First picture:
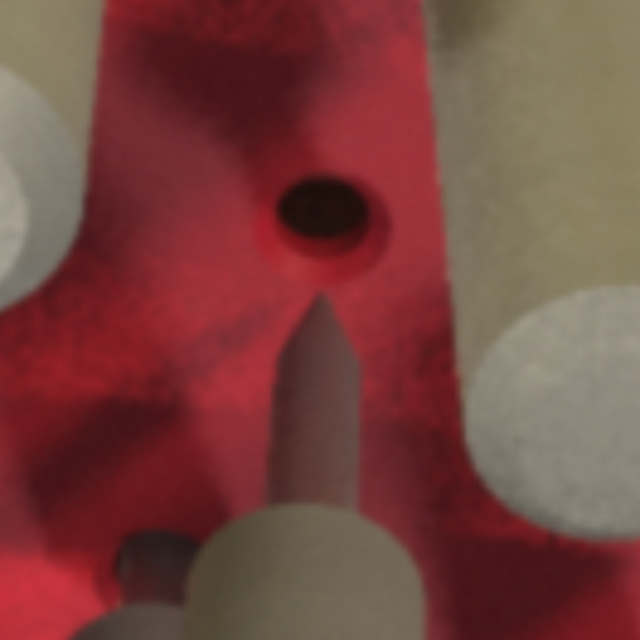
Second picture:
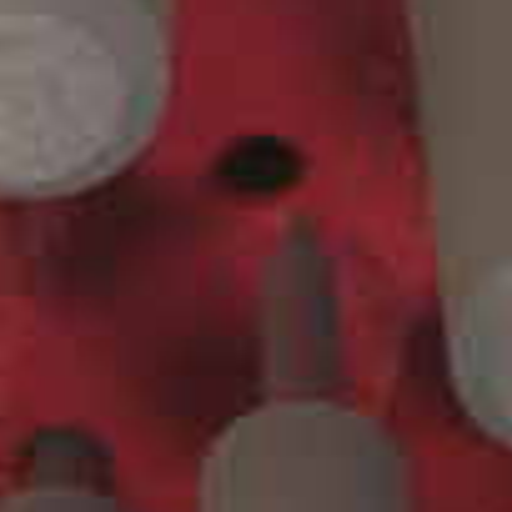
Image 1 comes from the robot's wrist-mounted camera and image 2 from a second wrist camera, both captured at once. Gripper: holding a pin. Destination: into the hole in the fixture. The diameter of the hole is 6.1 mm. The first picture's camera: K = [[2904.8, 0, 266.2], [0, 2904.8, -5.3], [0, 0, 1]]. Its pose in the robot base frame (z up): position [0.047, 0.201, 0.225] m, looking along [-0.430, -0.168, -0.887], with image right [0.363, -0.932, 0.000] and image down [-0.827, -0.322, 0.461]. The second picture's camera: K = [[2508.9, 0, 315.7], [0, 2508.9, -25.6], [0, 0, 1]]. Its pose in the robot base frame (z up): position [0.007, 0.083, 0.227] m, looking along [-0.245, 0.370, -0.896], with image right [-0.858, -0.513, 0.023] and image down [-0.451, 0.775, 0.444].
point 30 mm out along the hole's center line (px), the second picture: (263, 435)
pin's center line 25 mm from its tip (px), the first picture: (307, 554)

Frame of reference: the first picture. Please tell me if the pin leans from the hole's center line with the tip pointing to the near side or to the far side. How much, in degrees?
0°
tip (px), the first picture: (321, 297)

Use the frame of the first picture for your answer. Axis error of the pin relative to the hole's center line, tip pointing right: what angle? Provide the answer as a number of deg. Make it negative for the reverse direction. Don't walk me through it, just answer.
3

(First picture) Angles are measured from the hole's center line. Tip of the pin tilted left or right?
Right
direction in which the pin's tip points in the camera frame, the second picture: [-0.01, -0.48, 0.87]
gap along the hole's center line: 3 mm

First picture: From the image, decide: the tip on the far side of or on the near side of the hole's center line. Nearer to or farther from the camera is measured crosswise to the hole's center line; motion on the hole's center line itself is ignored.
far side

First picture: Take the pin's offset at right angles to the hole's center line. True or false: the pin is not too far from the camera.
False
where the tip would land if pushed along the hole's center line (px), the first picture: (320, 266)
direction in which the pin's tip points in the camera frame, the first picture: [0.05, -0.46, 0.89]
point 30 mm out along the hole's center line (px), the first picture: (332, 531)
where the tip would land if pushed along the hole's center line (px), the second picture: (299, 187)
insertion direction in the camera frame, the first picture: [0.00, -0.46, 0.89]
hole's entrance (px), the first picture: (322, 228)
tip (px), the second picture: (300, 213)
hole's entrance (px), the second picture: (261, 181)
